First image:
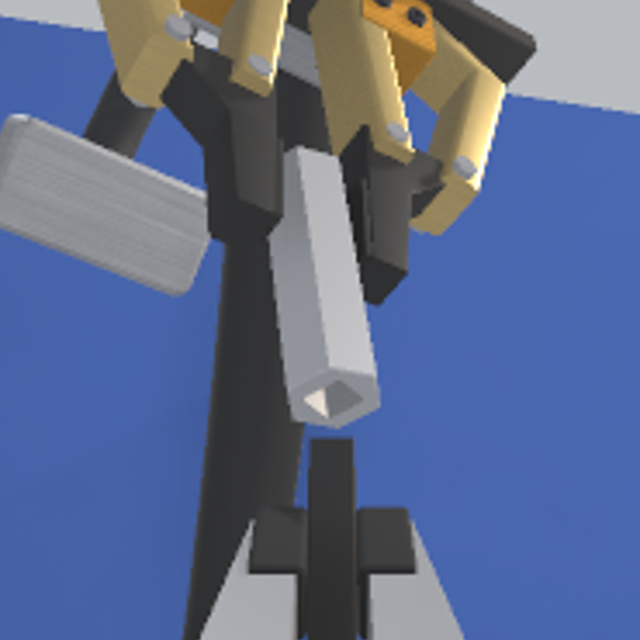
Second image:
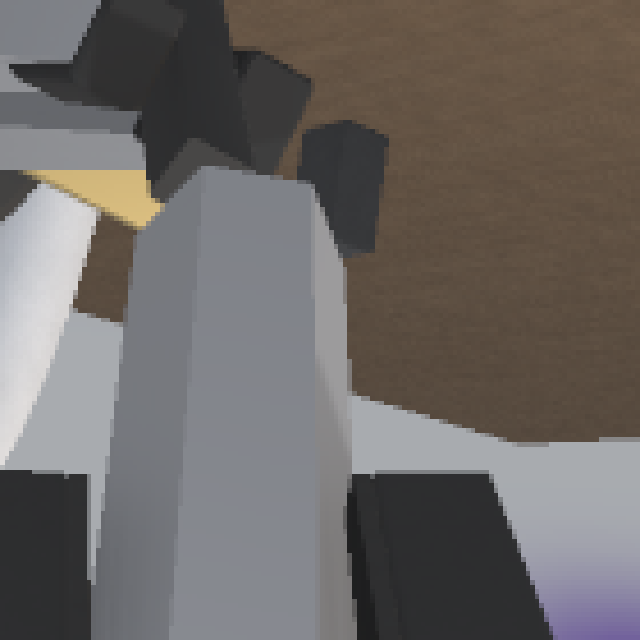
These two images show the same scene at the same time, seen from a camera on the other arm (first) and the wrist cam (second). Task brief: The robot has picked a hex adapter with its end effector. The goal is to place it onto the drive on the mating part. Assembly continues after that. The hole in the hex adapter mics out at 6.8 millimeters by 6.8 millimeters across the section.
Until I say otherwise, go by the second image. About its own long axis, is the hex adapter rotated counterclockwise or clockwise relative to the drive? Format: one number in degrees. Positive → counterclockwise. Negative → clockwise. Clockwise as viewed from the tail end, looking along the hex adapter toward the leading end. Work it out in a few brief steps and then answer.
Across its leading end, its midline runs from (155, 273) to (328, 224)
Matched to the drive, that would run from (189, 309) to (294, 185)
So it's rolled about 36° clockwise
So: -36
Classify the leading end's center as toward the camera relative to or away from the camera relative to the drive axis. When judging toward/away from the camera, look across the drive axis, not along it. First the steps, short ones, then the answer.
The second image: leading end at (240, 249), drive at (203, 183)
The first image: leading end at (334, 399), drive at (332, 451)
Let g be the gap along the axis, d the offset away from the second image's camera, and s the offset to the right in the second image
s ≈ 2.0 mm
In the second image it looks 5.0 mm out along the axis: 0.56 g + 0.83 d - 0.01 s = 5.0
In the first image it looks 7.6 mm out along the axis: 0.79 g + 0.46 d - 0.41 s = 7.6
Solving: g = 11.8 mm, d = -1.9 mm
So: toward
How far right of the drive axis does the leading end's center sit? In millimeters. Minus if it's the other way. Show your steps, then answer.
Leading end at (240, 249), drive at (203, 183)
Gap along the axis ≈ 11.7 mm
Pushed straight on, it lands at (225, 160)
Its miss has a component of 26.3 px right
Scale that way ≈ 12.91 px/mm
Offset = 26.3 / 12.91 = 2.0 mm
So: 2.0
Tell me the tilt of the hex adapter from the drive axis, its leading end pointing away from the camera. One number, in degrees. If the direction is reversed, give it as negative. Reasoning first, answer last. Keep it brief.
If it were straight, the hex adapter would be seen about 36° from end-on
It's seen about 34° from end-on
Its tail end leans 36 - 34 = 2° toward the camera, so its leading end points away from the camera
So: 2
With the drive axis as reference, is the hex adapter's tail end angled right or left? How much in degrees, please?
7° left
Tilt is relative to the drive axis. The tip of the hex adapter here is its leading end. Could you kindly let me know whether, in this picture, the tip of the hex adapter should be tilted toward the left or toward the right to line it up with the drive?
The tip should be tilted toward the left.
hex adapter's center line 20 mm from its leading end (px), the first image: (319, 299)
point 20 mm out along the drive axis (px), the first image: (332, 345)
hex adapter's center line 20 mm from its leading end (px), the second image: (233, 428)
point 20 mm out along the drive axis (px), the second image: (226, 345)
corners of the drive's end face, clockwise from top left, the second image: (192, 135), (259, 172), (213, 229), (146, 195)
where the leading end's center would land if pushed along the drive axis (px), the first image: (334, 462)
